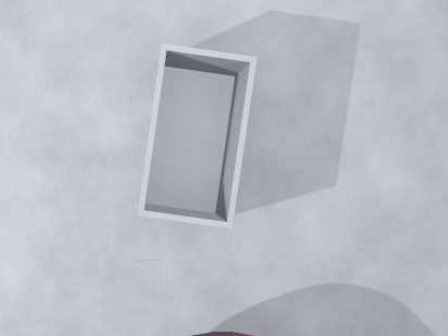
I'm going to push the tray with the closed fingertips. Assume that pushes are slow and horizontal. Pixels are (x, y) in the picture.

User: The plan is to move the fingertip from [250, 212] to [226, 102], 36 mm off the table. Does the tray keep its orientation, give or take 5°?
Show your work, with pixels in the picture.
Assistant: In the picture, it goes mostly up.
The center of mass is at [191, 138].
The push's line passes right of the center of mass.
Pushing up, right of the center of mass, turns it counterclockwise.
Answer: No
